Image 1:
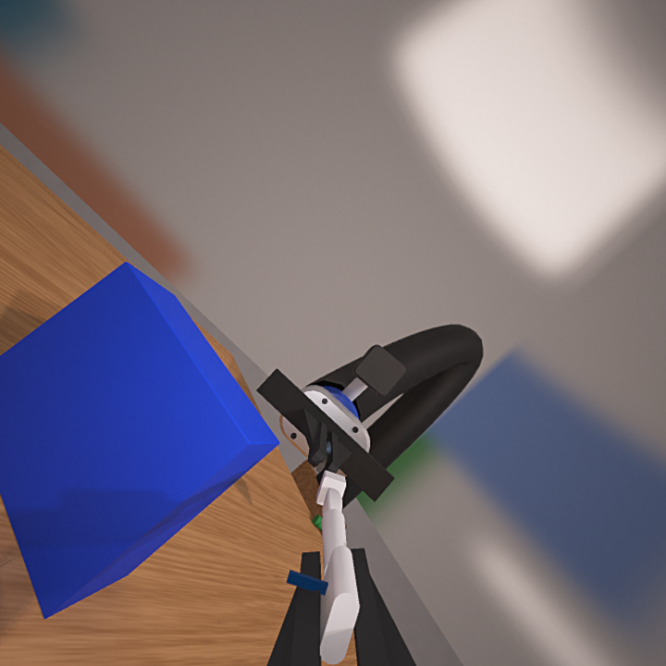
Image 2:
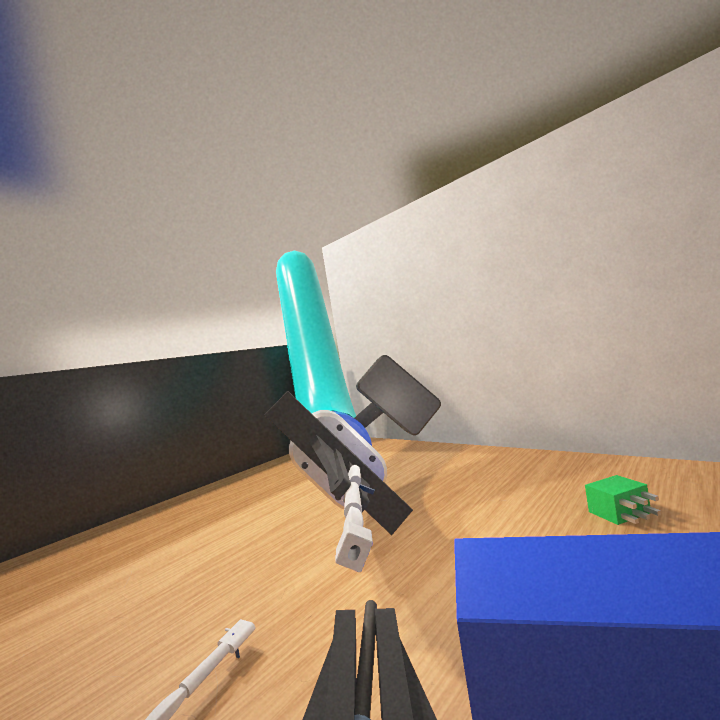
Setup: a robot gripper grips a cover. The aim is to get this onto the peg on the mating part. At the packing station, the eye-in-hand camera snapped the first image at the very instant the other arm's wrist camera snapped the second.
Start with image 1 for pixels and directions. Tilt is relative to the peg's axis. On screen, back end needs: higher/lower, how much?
Higher, 5°
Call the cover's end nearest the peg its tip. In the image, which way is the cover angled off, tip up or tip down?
Tip up
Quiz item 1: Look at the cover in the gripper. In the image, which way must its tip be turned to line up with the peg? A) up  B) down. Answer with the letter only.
B
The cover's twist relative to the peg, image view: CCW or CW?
CCW
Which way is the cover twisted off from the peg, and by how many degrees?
Counterclockwise, 24°
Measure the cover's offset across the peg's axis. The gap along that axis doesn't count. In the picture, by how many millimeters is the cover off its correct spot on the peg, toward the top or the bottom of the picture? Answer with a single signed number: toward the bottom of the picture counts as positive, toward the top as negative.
+2.9 mm
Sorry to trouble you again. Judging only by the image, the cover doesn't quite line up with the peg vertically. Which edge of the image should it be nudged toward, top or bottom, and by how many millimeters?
Top, 2.9 mm
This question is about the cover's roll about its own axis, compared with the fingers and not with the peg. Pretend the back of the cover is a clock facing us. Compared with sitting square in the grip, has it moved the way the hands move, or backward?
It has moved the way the hands move, 21°.
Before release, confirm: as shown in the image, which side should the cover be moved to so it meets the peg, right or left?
Left
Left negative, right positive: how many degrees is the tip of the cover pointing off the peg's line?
-5°
